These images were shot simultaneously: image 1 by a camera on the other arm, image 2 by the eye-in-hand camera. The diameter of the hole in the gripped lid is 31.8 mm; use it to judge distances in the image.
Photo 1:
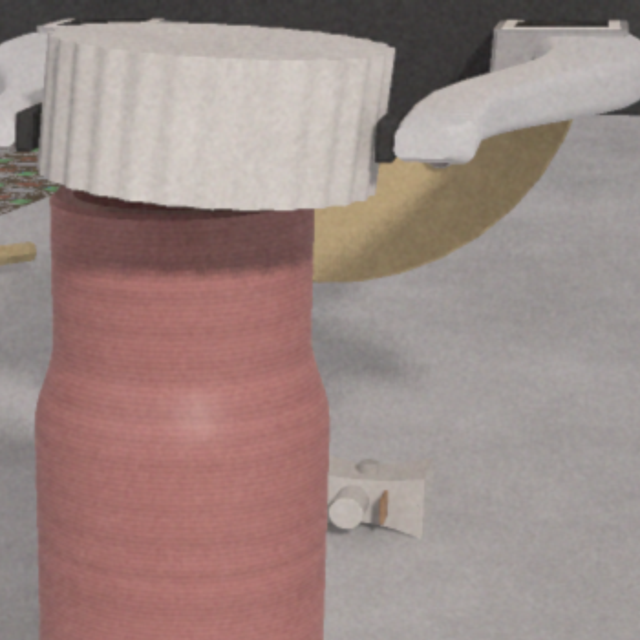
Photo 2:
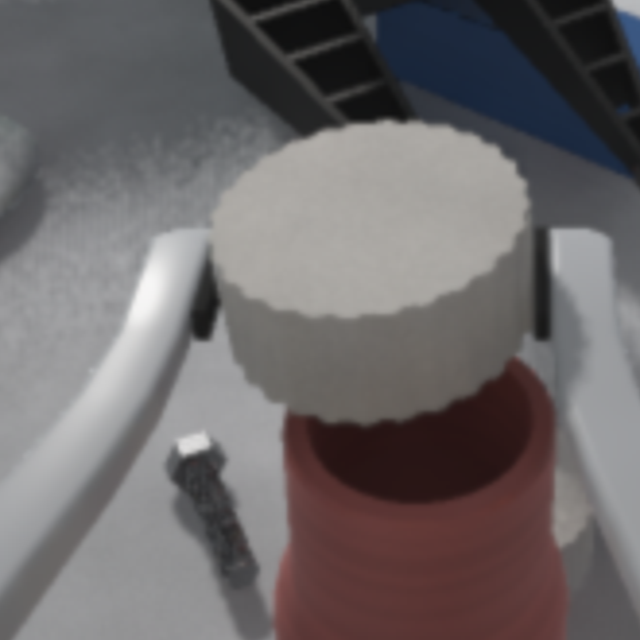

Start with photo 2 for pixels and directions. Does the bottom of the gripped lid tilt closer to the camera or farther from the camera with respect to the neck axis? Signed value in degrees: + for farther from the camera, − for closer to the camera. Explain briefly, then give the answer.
Bottom at (383, 309)
10 mm back along its center line: (374, 241)
If it were straight, that would be at (382, 240)
The difference has a component of 1.1 px closer to the camera
At about 5.37 px/mm, that's 1.1 / 5.37 = 0.2 mm
Its rear end leans asin(0.2 / 10) = 1° that way, so its bottom points farther from the camera
Answer: +1
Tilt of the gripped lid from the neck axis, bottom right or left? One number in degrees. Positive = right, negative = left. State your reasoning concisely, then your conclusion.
Bottom at (383, 309)
10 mm back along its center line: (374, 241)
If it were straight, that would be at (382, 240)
The difference has a component of 8.3 px left
At about 8.91 px/mm, that's 8.3 / 8.91 = 0.9 mm
Its rear end leans asin(0.9 / 10) = 5° that way, so its bottom points right
Answer: +5
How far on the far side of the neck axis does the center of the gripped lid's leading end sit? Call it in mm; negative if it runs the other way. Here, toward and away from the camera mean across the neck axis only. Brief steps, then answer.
Photo 2: bottom at (383, 309), neck at (420, 416)
Photo 1: bottom at (203, 177), neck at (180, 189)
Let g be the gap along the axis, d the offset away from photo 2's camera, and s the offset to the right in photo 2
s ≈ -4.0 mm
In photo 2 it looks 12.1 mm out along the axis: 0.72 g + 0.69 d + 0.01 s = 12.1
In photo 1 it looks 1.1 mm out along the axis: 0.98 g - 0.18 d + 0.02 s = 1.1
Solving: g = 3.7 mm, d = 13.7 mm
Answer: +13.7
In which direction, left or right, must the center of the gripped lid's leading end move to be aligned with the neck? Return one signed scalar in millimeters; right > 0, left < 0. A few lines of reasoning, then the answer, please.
Bottom at (383, 309), neck at (420, 416)
Gap along the axis ≈ 3.7 mm
Pushed straight on, it lands at (384, 334)
Its miss has a component of 35.1 px left
Scale that way ≈ 8.86 px/mm
Offset = 35.1 / 8.86 = 4.0 mm
Answer: +4.0
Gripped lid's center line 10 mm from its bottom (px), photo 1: (213, 83)
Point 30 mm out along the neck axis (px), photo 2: (419, 188)
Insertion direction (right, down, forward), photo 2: [-0.03, 0.88, 0.47]
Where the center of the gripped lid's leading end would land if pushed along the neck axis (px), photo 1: (203, 212)
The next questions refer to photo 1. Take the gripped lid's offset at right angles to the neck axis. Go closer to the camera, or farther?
Farther.
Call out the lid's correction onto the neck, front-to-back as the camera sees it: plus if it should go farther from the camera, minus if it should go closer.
+13.9 mm
